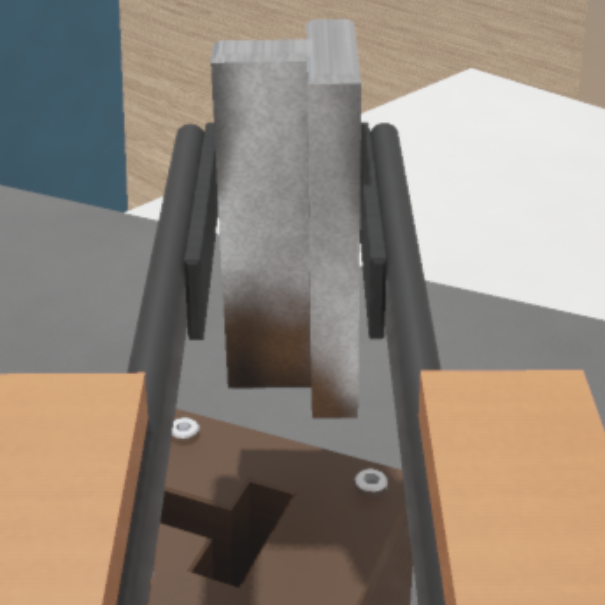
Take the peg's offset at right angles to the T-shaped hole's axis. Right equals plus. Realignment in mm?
-12.3 mm
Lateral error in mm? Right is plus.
12.3 mm
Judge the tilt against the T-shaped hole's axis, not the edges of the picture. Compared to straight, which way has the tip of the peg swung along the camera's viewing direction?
Away from the camera
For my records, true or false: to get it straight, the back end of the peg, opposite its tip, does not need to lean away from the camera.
False
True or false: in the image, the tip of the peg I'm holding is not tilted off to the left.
True
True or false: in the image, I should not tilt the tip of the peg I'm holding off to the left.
False
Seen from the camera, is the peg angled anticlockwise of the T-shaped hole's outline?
Yes
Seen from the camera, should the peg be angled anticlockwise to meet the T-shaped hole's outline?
No
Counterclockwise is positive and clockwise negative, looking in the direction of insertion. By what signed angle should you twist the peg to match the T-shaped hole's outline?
-21.9°
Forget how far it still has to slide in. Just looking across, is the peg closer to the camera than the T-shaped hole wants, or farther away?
farther away
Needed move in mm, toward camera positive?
13.8 mm
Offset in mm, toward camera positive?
-13.8 mm
